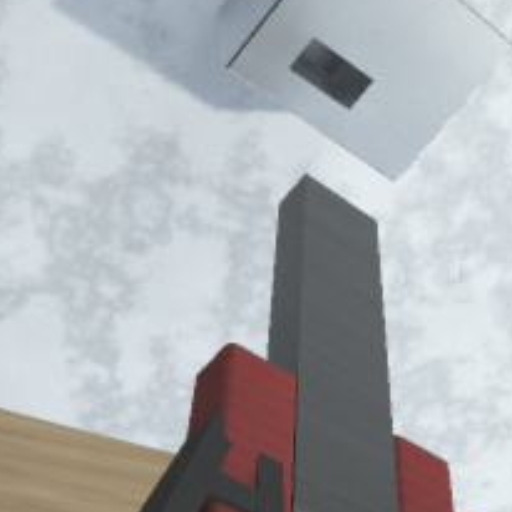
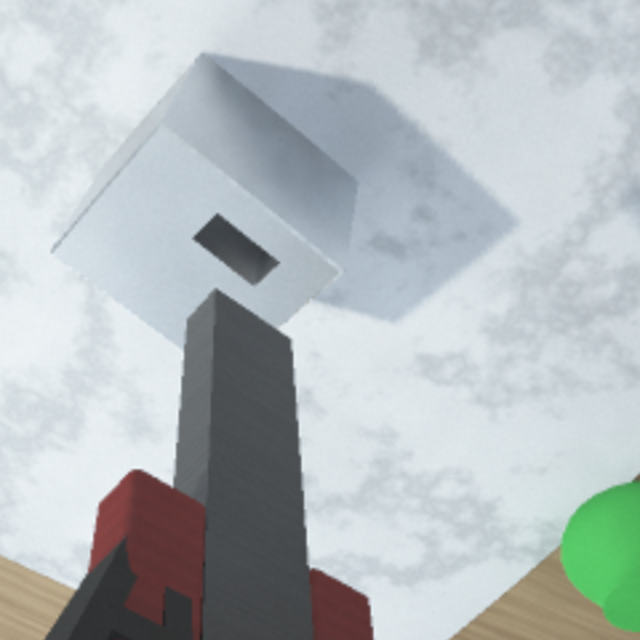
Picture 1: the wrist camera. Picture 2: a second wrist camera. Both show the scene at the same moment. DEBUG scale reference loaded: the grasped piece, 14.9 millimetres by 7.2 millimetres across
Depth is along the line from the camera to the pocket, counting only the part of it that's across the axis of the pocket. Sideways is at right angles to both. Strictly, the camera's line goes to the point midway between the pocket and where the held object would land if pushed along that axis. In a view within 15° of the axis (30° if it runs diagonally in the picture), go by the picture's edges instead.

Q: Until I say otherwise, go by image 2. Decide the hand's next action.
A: Swing the grasped piece's rear end 8° left and 6° away from the camera, pivoting on its tip. Move the grasped piece 4.5 mm left and 11.3 mm away from the camera. Then push it straight in.
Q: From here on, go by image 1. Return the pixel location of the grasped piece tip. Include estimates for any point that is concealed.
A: (328,209)
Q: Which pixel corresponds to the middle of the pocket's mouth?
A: (331,74)
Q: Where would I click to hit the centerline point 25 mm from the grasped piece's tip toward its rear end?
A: (328,304)
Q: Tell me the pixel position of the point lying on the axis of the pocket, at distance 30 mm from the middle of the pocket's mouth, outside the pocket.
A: (362,134)
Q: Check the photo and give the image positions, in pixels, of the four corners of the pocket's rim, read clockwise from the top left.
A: (313,36), (374,80), (349,110), (288,68)
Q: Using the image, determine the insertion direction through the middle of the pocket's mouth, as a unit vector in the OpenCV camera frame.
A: [-0.17, -0.54, 0.83]
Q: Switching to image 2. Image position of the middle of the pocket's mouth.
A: (236,250)
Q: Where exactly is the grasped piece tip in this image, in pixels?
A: (239,327)
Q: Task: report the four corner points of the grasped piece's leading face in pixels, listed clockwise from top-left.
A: (216,290), (286,337), (261,362), (192,316)
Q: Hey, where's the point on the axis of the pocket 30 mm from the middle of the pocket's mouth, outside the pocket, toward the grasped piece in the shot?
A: (205,344)
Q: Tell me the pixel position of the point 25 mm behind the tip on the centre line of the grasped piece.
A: (239,428)
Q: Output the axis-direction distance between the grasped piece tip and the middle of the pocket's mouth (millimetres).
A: 37.4
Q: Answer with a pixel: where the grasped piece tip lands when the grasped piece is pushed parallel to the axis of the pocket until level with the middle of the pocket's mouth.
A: (273,209)
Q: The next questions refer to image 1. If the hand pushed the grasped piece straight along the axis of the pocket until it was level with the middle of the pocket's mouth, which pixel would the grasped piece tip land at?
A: (296,122)
